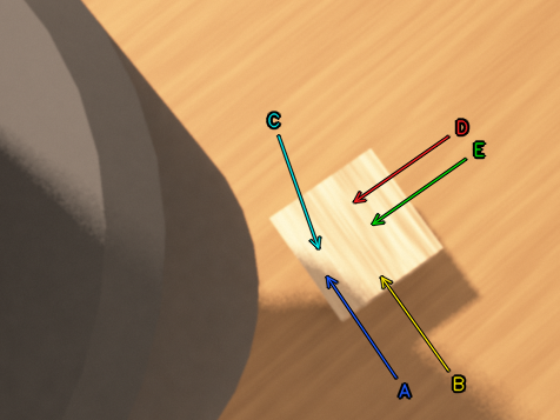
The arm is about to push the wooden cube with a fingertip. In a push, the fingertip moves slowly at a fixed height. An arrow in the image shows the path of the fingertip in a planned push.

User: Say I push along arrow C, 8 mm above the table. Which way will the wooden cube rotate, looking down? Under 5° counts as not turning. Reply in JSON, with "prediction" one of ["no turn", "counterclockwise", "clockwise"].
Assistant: {"prediction": "counterclockwise"}
